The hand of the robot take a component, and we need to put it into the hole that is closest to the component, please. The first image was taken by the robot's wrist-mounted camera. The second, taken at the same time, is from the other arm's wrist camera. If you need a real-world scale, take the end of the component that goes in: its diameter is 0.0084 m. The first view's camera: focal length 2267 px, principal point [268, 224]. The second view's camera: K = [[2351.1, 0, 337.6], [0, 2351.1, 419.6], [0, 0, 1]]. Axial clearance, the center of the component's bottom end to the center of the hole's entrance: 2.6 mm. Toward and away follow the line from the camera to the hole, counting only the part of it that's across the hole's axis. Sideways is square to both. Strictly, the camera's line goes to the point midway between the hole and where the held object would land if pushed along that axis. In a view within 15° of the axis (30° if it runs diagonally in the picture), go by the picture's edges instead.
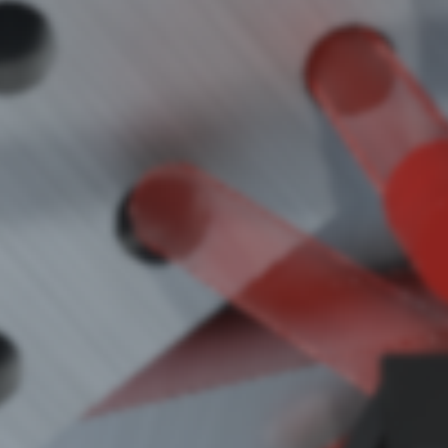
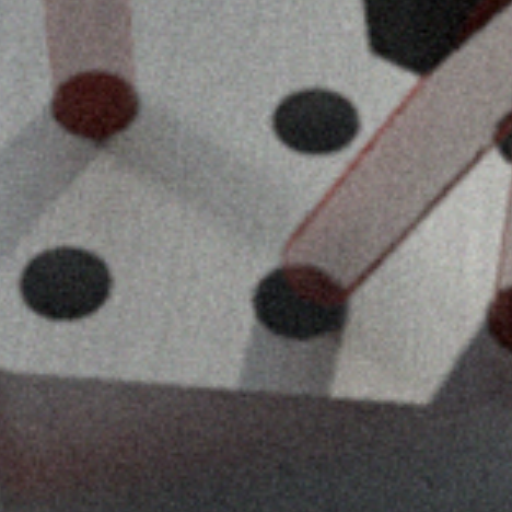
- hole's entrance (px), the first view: [161, 221]
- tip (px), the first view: [165, 201]
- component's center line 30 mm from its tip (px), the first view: [351, 320]
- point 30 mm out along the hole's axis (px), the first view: [219, 359]
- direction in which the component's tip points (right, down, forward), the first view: [-0.55, -0.34, 0.76]
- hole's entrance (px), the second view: [298, 301]
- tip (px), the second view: [320, 267]
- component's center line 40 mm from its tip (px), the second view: [466, 102]
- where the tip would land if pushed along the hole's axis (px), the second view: [319, 283]
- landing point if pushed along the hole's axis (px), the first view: [161, 191]
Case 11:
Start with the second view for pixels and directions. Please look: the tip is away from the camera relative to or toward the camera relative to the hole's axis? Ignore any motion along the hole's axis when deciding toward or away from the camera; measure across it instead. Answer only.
away
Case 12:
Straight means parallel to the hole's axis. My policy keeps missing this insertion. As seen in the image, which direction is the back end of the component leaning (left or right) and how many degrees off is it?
Right, 16 degrees
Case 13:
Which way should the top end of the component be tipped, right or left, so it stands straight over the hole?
It should be tipped left.
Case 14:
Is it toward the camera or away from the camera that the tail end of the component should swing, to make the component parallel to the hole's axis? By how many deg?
away, 15°
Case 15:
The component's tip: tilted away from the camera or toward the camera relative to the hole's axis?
away
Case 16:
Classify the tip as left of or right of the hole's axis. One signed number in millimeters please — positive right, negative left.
1.9
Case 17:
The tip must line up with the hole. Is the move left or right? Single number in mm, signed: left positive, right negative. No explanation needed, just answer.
1.9
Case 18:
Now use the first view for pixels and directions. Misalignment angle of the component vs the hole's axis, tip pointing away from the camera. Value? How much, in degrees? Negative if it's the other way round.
-9
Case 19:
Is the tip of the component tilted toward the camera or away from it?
toward
